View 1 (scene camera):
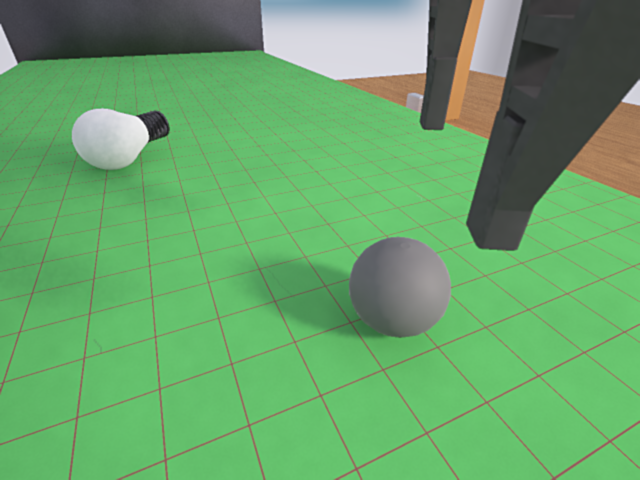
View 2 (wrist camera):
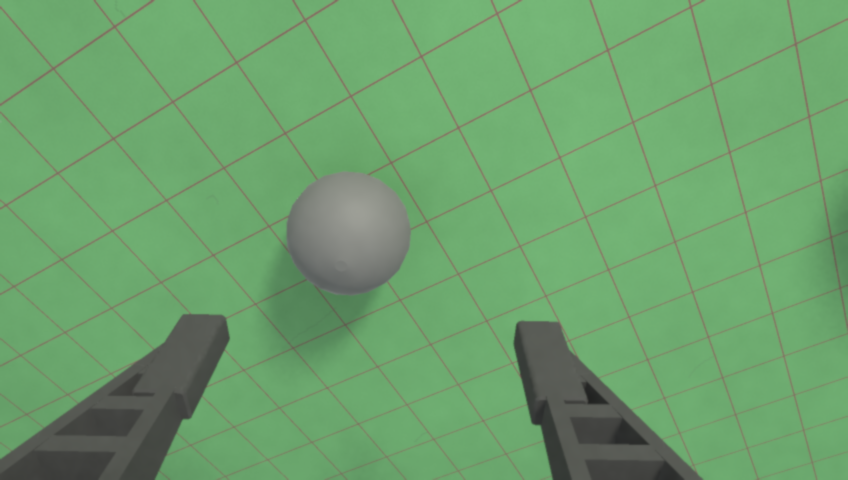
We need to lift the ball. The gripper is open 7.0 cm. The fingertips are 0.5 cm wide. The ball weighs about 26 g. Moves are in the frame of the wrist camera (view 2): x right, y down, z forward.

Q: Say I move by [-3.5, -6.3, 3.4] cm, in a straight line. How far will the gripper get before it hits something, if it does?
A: All the way

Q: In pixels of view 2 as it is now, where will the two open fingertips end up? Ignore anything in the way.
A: [155, 106] and [382, 112]

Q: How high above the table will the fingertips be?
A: 2.4 cm
